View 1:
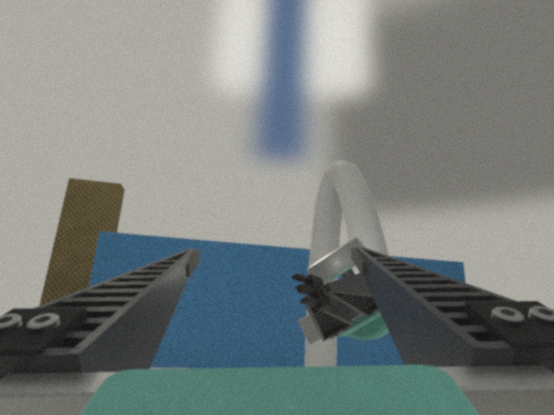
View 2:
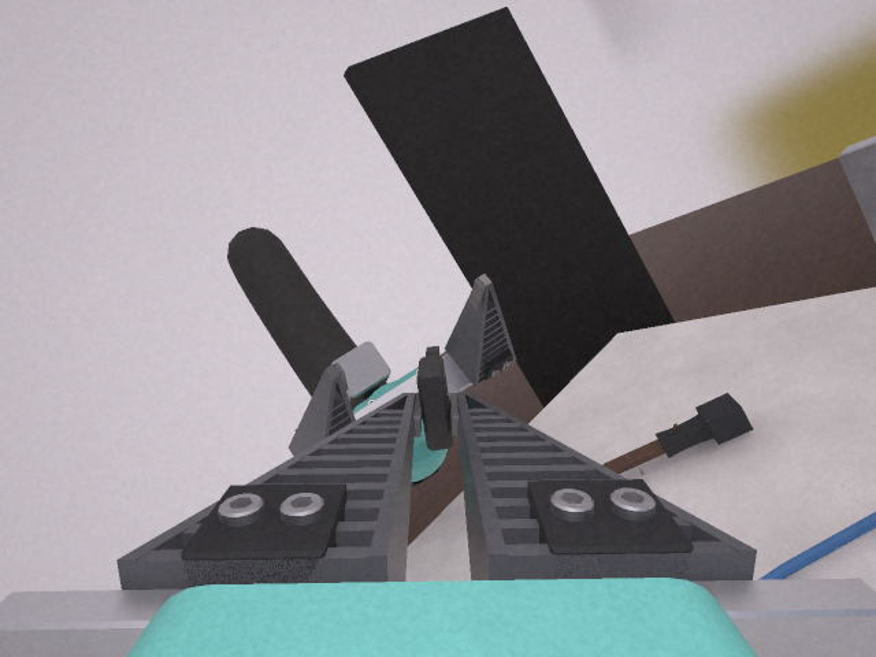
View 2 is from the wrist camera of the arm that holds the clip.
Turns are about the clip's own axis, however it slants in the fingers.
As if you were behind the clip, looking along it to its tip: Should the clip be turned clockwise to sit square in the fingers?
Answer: yes
